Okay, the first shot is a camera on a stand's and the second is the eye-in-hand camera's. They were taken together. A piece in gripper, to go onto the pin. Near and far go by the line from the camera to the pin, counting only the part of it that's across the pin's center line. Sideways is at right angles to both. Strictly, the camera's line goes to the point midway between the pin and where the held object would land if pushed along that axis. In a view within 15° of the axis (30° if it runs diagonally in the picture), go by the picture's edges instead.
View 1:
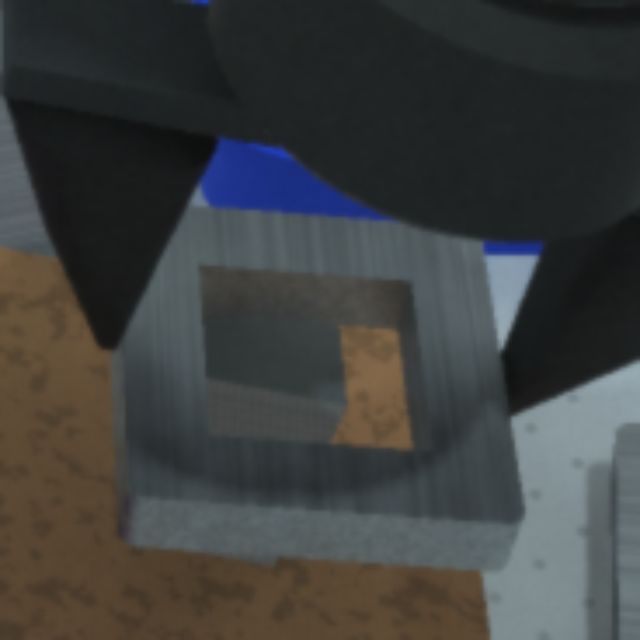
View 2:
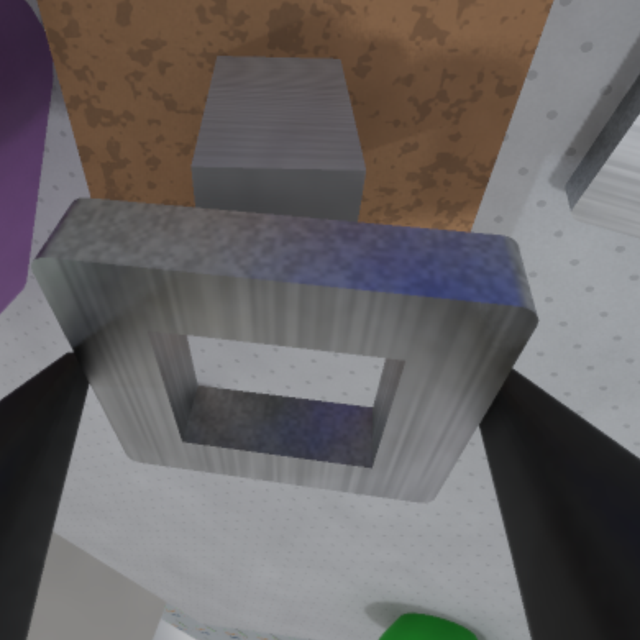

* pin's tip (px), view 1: (271, 337)
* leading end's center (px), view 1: (300, 405)
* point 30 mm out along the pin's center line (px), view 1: (341, 177)
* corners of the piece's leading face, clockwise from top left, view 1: (106, 248), (465, 276), (510, 574), (117, 546)
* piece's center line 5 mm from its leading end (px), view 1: (307, 379)
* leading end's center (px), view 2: (284, 345)
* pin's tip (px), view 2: (276, 235)
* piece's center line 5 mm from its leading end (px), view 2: (279, 376)
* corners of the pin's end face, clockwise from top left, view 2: (191, 166), (366, 170), (346, 290), (203, 288)
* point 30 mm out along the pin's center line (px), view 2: (275, 468)
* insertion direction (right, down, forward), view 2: [0.00, -0.67, 0.75]
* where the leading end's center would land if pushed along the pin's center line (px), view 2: (284, 319)
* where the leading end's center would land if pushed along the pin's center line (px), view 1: (289, 430)
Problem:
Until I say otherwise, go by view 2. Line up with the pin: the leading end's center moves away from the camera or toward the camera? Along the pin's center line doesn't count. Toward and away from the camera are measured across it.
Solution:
toward
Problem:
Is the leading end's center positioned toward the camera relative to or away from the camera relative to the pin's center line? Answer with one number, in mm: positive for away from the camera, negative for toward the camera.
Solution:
16.5
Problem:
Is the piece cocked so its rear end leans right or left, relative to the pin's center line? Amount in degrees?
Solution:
left, 8°
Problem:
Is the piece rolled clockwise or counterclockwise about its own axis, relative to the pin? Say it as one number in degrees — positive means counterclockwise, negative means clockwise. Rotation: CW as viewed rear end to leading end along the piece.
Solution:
1
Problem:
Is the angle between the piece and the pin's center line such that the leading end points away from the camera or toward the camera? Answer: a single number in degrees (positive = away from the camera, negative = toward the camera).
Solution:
-3
